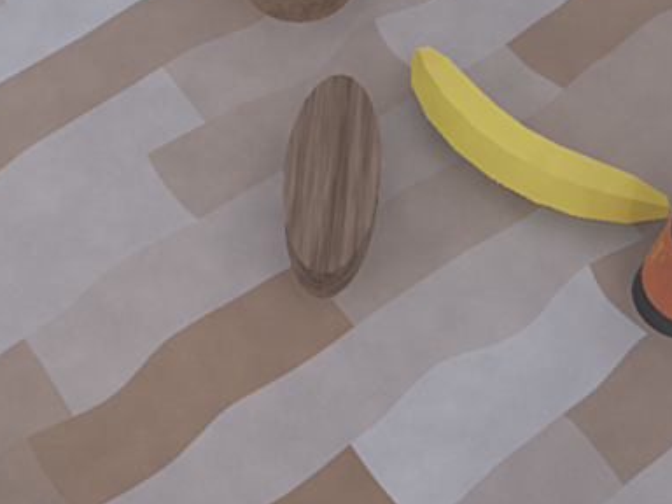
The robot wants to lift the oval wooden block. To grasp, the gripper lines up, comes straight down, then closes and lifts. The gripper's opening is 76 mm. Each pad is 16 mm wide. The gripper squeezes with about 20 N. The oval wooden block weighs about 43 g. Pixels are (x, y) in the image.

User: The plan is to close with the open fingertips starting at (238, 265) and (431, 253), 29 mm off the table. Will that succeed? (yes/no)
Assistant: no
